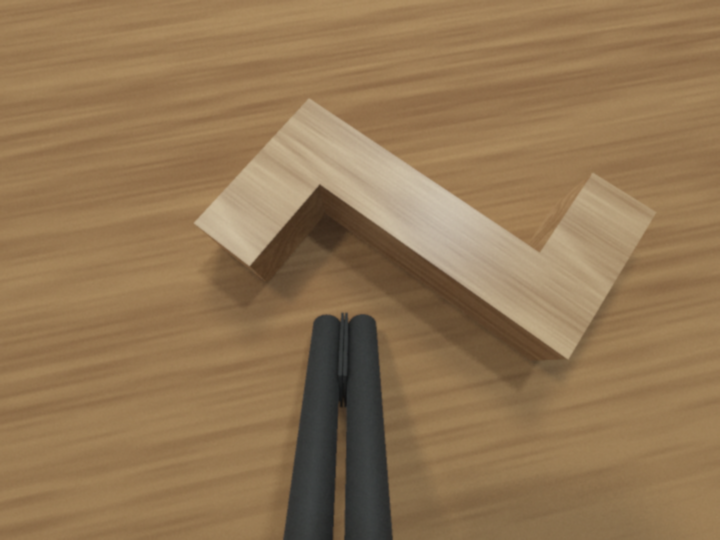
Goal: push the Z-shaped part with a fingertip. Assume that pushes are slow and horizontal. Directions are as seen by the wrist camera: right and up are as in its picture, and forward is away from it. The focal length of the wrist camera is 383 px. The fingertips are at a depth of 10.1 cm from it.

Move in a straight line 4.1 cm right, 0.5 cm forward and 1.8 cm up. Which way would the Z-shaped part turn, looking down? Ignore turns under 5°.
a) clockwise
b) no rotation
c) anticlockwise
c
